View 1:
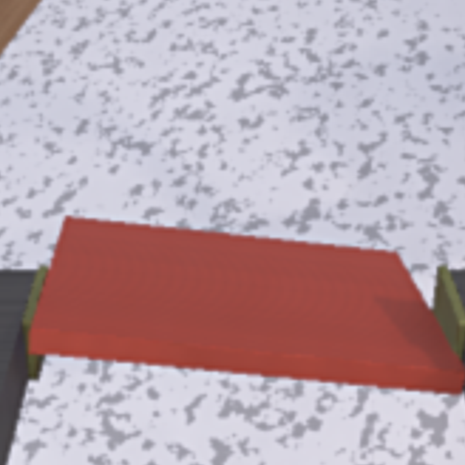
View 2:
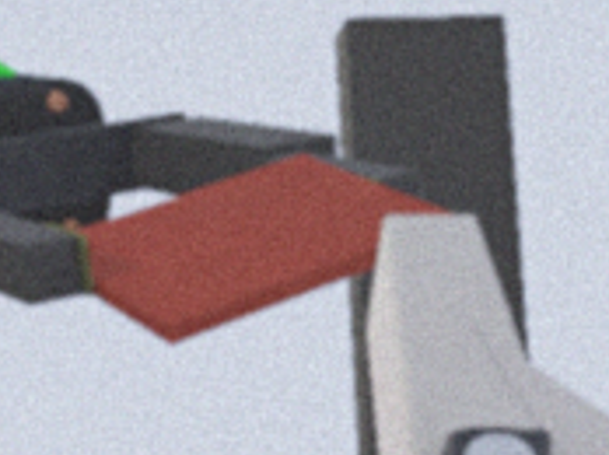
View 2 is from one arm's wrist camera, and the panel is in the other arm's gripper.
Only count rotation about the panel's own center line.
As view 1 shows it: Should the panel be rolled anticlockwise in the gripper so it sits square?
Yes
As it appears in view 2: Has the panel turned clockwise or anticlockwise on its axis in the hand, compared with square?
Anticlockwise
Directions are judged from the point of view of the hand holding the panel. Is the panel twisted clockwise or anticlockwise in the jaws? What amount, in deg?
Clockwise, 7°
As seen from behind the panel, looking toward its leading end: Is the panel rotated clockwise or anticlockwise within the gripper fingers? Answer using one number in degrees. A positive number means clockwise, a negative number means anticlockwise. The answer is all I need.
7
